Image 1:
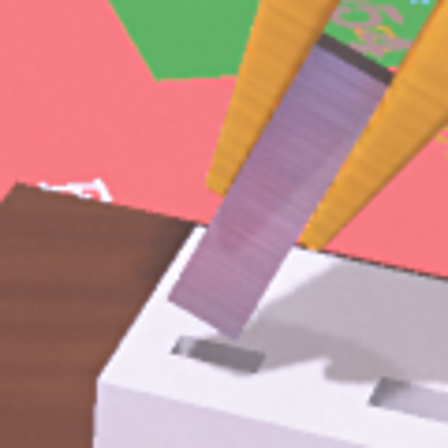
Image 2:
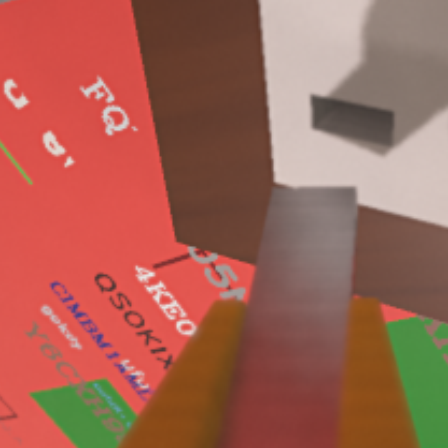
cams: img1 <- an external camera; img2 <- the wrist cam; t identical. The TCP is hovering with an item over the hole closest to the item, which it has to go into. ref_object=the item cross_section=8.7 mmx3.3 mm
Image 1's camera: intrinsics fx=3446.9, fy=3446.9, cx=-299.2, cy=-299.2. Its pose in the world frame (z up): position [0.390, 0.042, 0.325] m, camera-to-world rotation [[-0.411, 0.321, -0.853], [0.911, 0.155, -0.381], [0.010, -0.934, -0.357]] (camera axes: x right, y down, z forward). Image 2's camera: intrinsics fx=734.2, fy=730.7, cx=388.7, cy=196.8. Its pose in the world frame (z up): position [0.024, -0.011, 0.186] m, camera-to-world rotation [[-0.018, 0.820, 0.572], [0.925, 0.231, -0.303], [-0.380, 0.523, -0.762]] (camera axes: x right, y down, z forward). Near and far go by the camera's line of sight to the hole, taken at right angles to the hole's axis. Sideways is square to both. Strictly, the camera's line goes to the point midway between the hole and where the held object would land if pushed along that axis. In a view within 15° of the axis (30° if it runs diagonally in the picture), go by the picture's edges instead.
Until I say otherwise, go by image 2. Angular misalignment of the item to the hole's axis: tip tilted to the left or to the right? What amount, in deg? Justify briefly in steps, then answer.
Tip at (316, 199)
20 mm back along its center line: (297, 339)
If it were straight, that would be at (208, 322)
The difference has a component of 75.8 px to the right
At about 11.83 px/mm, that's 75.8 / 11.83 = 6.4 mm
Its tail end leans asin(6.4 / 20) = 19° that way, so its tip points to the left
Answer: 19° left
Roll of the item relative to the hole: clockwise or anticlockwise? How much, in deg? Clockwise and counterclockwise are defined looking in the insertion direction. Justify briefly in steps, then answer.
Across its tip, its midline runs from (274, 200) to (357, 198)
Matched to the hole, that would run from (274, 198) to (357, 200)
So it's rolled about 2° anticlockwise
Answer: 2° anticlockwise
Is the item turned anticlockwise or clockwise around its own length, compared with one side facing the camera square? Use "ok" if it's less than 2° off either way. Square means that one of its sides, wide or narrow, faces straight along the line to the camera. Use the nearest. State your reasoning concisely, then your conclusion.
Across its tip, its midline runs from (274, 200) to (357, 198)
Square to the camera, that would run from (274, 194) to (356, 204)
So it's rolled about 10° anticlockwise
Answer: anticlockwise
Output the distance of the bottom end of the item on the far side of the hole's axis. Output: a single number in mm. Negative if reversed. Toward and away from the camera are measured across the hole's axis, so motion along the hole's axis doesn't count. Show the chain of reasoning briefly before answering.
Image 2: tip at (316, 199), hole at (351, 120)
Image 1: tip at (204, 312), hole at (218, 353)
Let g be the gap along the axis, d the offset away from image 2's camera, and s the offset to the right in image 2
s ≈ 2.9 mm
In image 2 it looks 8.6 mm out along the axis: 0.61 g + 0.79 d - 0.02 s = 8.6
In image 1 it looks 4.2 mm out along the axis: 0.86 g - 0.33 d - 0.4 s = 4.2
Solving: g = 8.1 mm, d = 4.7 mm
Answer: 4.7
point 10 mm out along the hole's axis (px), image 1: (223, 275)
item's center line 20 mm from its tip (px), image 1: (284, 178)
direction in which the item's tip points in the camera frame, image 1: [-0.35, 0.80, 0.49]
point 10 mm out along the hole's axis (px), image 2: (309, 165)
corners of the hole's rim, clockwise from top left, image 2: (310, 93), (394, 111), (393, 147), (311, 129)
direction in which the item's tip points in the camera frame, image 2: [0.00, -0.59, 0.81]
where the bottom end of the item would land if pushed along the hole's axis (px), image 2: (348, 162)
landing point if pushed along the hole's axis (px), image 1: (200, 377)
